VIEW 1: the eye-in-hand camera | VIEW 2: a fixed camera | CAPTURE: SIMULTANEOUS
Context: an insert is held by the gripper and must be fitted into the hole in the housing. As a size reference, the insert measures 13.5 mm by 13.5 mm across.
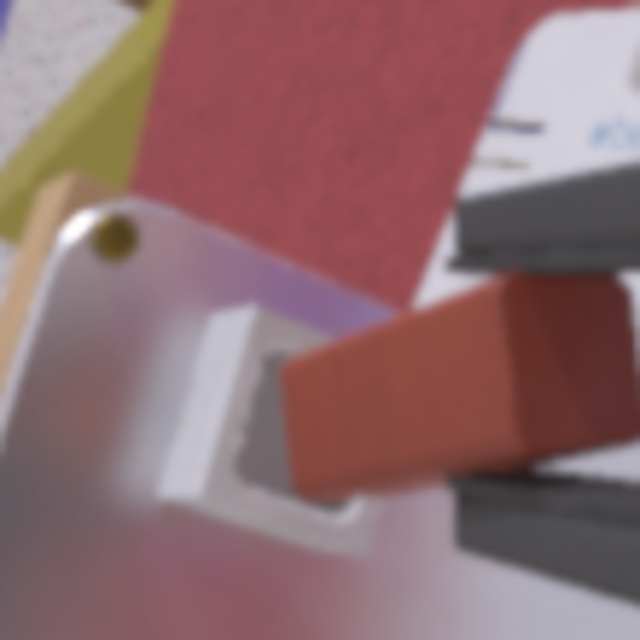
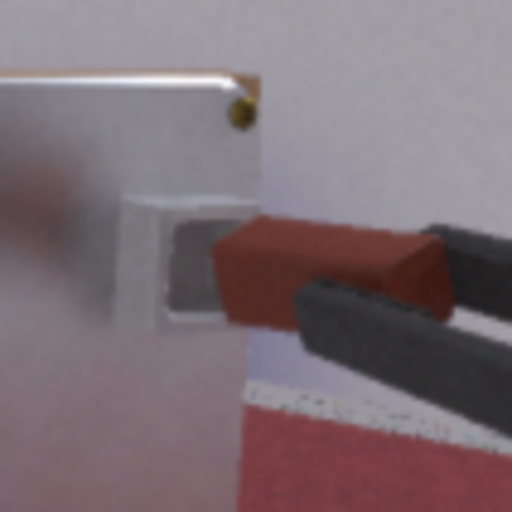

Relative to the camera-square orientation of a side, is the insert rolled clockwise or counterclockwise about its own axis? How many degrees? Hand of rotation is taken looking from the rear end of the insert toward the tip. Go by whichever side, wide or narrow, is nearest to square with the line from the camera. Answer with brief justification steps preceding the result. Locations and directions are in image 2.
Across its tip, its midline runs from (236, 228) to (254, 309)
Square to the camera, that would run from (251, 224) to (239, 313)
So it's rolled about 29° counterclockwise
Answer: Counterclockwise, 29 degrees
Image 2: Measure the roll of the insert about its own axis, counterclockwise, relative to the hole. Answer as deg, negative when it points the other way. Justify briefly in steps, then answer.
Across its tip, its midline runs from (236, 228) to (254, 309)
Matched to the hole, that would run from (247, 224) to (244, 313)
So it's rolled about 21° counterclockwise
Answer: 21
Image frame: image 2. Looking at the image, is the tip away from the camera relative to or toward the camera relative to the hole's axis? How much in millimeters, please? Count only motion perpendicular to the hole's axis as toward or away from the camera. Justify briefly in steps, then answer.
Image 2: tip at (245, 269), hole at (207, 269)
Image 1: tip at (347, 427), hole at (312, 433)
Let g be the gap along the axis, d the offset away from image 2's camera, and s the offset downward in image 2
s ≈ -1.4 mm
In image 2 it looks 5.7 mm out along the axis: 0.65 g + 0.76 d = 5.7
In image 1 it looks -0.4 mm across the axis (down is positive): -0.85 d + 0.53 s = -0.4
Solving: g = 9.2 mm, d = -0.4 mm
Answer: Toward, 0.4 mm
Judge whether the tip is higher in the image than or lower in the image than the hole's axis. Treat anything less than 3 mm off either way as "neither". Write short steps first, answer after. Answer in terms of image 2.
Tip at (245, 269), hole at (207, 269)
Gap along the axis ≈ 9.2 mm
Pushed straight in, it lands at (207, 260)
Its miss has a component of 9.1 px up in the image
Scale that way ≈ 6.53 px/mm
Offset = 9.1 / 6.53 = 1.4 mm
Answer: neither
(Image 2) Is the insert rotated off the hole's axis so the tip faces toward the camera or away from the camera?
Toward
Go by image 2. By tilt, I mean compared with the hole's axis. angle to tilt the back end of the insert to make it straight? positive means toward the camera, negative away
+6°
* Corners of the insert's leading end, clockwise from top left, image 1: (276, 357), (399, 355), (416, 494), (291, 503)
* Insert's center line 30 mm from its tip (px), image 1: (539, 371)
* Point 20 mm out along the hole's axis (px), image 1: (423, 429)
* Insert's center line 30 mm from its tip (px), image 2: (395, 290)
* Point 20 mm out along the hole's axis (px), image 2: (291, 289)
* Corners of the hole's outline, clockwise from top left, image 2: (174, 225), (245, 222), (239, 312), (168, 316)
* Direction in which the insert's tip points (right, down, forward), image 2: [-0.68, -0.10, 0.72]
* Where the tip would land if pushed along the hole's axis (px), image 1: (300, 429)
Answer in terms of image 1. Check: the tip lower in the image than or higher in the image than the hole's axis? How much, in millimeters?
Higher, 0.4 mm
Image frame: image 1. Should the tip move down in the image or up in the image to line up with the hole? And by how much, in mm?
Down, 0.4 mm
